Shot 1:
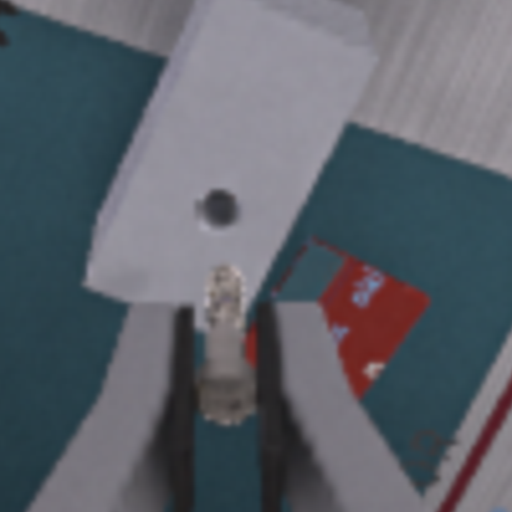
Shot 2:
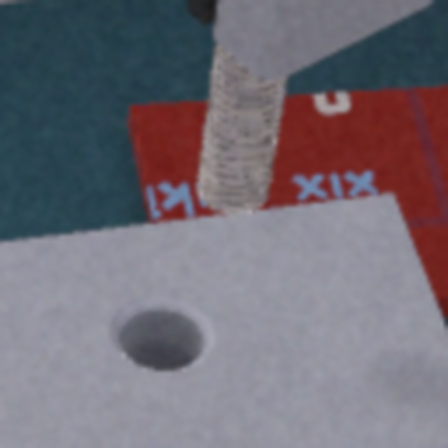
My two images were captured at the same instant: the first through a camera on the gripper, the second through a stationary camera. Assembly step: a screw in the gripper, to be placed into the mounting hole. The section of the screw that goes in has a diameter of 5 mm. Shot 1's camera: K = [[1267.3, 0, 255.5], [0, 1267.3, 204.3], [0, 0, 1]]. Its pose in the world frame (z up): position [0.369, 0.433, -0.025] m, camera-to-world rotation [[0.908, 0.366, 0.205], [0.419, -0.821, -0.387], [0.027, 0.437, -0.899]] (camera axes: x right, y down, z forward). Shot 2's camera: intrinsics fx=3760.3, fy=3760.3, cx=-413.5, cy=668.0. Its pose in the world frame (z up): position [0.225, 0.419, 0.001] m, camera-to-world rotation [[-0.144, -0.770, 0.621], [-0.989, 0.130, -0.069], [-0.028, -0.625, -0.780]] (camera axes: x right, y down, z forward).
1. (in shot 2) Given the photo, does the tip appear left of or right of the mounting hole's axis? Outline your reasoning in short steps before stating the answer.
Tip at [232, 191], mounting hole at [162, 332]
Gap along the axis ≈ 10.2 mm
Pushed straight in, it lands at [217, 294]
Its miss has a component of 48.8 px right
Scale that way ≈ 14.23 px/mm
Offset = 48.8 / 14.23 = 3.4 mm
Answer: Right
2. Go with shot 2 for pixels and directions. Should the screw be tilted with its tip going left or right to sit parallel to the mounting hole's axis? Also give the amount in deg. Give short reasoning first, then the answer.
Tip at [232, 191]
10 mm back along its center line: [248, 83]
If it were straight, that would be at [248, 83]
The difference has a component of 0.0 px right
At about 15.07 px/mm, that's 0.0 / 15.07 = 0.0 mm
Its rear end leans asin(0.0 / 10) = 0° that way
Answer: 0°
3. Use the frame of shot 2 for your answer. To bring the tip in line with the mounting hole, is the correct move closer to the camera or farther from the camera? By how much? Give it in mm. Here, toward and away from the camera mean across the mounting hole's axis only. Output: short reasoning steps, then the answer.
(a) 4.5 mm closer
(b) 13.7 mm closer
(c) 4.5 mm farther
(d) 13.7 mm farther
Shot 2: tip at [232, 191], mounting hole at [162, 332]
Shot 1: tip at [225, 278], mounting hole at [219, 212]
Let g be the gap along the axis, d the offset away from shot 2's camera, and s the offset to the right in shot 2
s ≈ 3.4 mm
In shot 2 it looks 10.3 mm out along the axis: 0.7 g + 0.72 d - 0.01 s = 10.3
In shot 1 it looks 0.9 mm across the axis (right is positive): 0.72 d - 0.69 s = 0.9
Solving: g = 10.1 mm, d = 4.5 mm
Answer: a
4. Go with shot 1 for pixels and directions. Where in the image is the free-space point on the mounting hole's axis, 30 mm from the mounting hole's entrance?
[219, 317]
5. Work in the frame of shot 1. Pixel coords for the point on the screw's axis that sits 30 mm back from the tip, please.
[226, 399]
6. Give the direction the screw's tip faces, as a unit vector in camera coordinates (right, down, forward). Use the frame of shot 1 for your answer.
[-0.03, -0.44, 0.90]
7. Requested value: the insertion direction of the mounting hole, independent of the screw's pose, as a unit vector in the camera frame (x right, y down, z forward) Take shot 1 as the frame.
[-0.03, -0.44, 0.90]
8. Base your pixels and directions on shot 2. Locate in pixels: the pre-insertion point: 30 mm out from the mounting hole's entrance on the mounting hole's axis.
[205, 10]
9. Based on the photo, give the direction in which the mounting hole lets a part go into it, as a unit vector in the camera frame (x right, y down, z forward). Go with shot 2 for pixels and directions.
[0.03, 0.62, 0.78]
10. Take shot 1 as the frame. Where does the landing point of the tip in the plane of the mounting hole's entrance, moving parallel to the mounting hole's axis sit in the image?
[224, 245]
